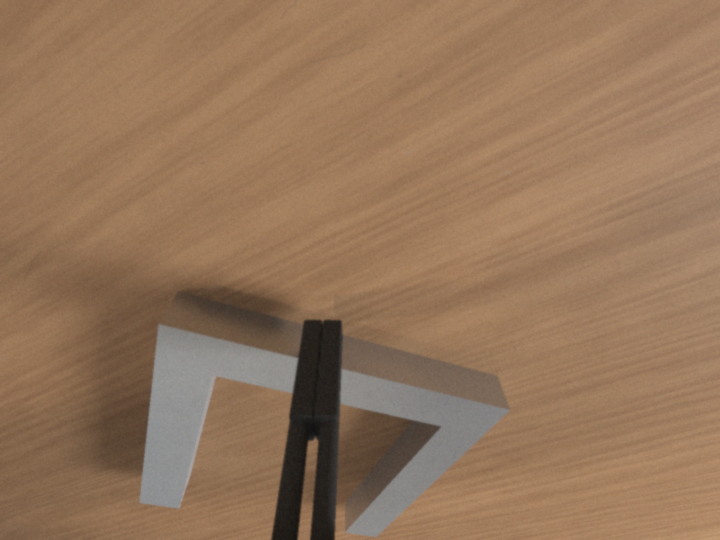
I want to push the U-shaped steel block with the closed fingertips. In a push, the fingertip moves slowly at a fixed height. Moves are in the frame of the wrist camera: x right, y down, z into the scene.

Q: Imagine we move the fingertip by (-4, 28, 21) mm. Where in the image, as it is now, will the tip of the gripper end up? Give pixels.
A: (319, 394)

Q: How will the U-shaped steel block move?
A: It slides along with almost no turn.
